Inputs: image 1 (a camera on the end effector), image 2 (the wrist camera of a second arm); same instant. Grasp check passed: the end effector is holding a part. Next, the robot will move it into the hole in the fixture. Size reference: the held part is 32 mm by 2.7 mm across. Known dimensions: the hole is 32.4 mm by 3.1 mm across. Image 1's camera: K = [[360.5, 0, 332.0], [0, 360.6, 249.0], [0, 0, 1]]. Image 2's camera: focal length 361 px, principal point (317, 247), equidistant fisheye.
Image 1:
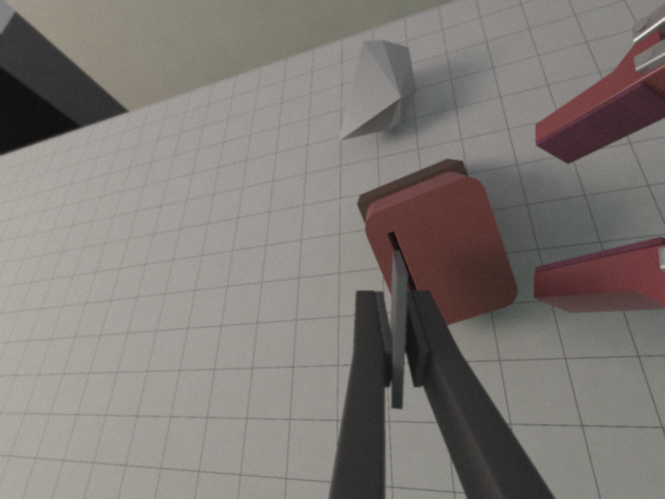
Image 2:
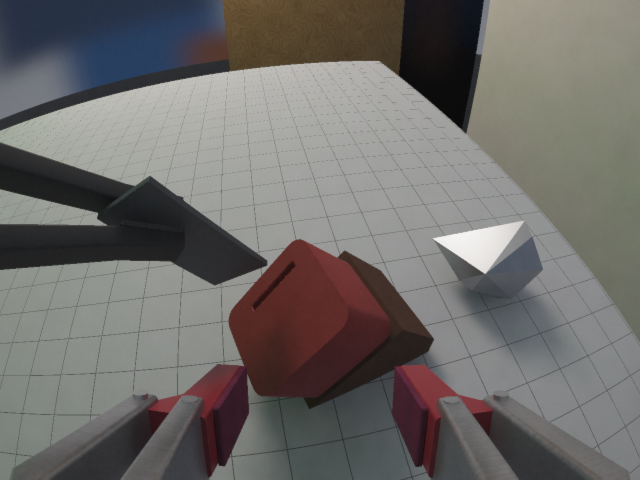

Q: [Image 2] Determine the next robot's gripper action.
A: Swing the part's tail end 8° toward the bottom of the picture and 8° to the far side, pivoting on its tip. Turn it 23° counterclockwise, as seen from its tail end. Shift the part 1 mm toward the bottom of the picture and 7 mm to the near side. Then guide it straight in.
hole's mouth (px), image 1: (403, 264)
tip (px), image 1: (394, 288)
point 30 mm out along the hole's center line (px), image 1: (409, 288)
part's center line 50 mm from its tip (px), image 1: (397, 320)
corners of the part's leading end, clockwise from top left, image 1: (392, 250), (399, 250), (396, 325), (390, 325)
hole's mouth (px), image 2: (272, 286)
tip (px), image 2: (240, 273)
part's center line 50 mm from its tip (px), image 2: (160, 224)
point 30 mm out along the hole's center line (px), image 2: (223, 269)
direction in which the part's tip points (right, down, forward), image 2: [0.46, 0.42, 0.78]
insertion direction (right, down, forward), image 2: [0.62, 0.32, 0.72]
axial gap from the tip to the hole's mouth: 16 mm
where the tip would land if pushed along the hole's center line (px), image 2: (263, 282)
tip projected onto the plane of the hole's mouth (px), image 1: (393, 275)

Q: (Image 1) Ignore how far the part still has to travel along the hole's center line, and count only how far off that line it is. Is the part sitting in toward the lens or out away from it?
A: out

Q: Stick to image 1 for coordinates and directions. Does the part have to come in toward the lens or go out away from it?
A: in
